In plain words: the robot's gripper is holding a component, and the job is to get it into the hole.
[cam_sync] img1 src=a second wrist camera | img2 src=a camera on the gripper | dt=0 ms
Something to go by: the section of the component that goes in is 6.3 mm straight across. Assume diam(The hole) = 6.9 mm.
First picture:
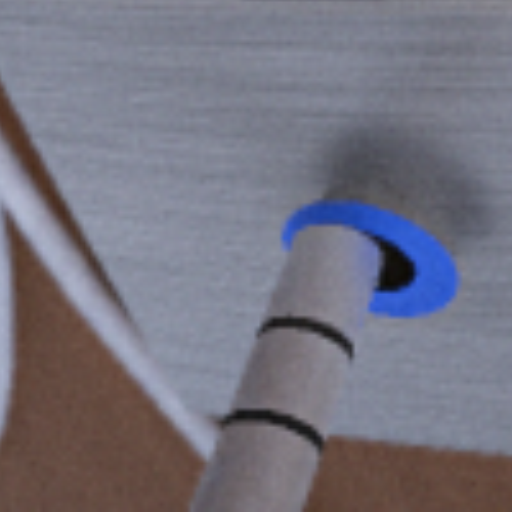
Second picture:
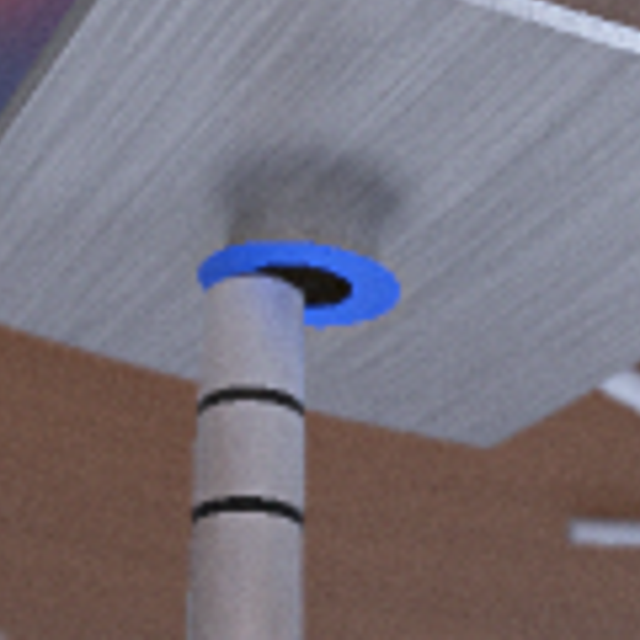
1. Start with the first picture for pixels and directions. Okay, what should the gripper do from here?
Tilt the component's back end 8° left, pivoting on its tip. Move the component 2.4 mm right and 1.4 mm away from the camera. Then push it straight in.
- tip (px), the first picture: (340, 242)
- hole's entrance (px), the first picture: (369, 261)
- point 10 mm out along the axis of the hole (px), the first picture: (313, 368)
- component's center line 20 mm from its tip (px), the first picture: (257, 479)
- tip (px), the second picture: (254, 289)
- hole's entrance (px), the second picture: (298, 285)
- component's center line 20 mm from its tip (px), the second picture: (245, 568)
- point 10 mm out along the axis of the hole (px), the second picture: (281, 425)
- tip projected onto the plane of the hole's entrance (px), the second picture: (255, 283)
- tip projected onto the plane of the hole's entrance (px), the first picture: (342, 237)
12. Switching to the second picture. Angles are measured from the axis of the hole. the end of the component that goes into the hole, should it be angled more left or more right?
right
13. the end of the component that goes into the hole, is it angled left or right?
left
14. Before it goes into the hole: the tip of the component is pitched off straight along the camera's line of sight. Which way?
Away from the lens
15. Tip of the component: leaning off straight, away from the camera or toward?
Away
